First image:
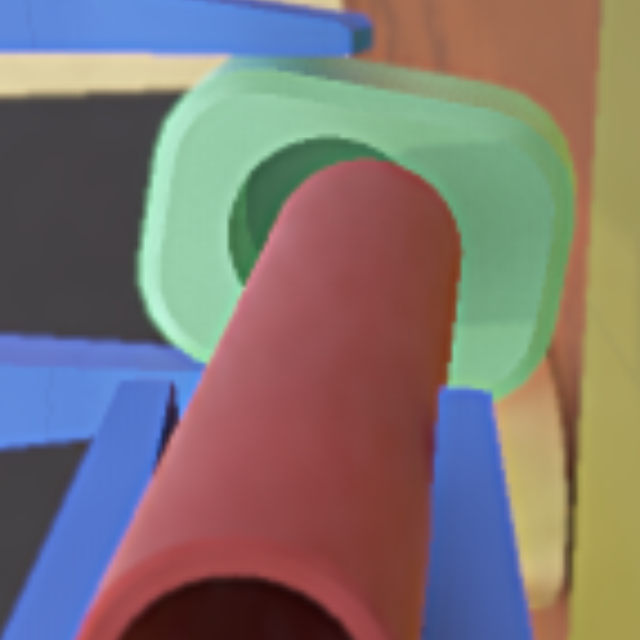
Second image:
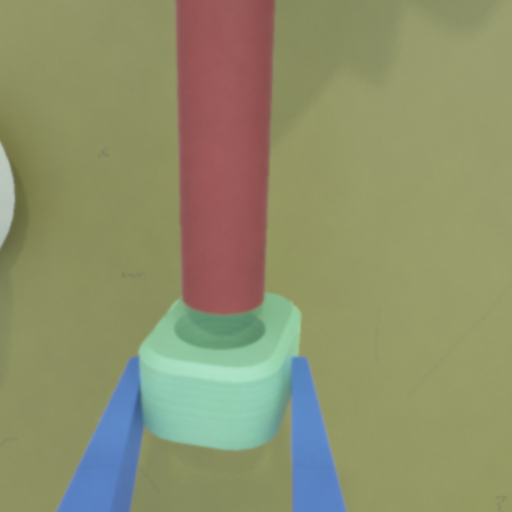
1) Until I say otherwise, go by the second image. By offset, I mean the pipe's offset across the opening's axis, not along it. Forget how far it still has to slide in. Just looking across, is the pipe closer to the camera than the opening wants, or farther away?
farther away
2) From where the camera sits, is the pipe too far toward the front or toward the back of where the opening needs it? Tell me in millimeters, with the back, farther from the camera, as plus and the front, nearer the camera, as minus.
+3.5 mm
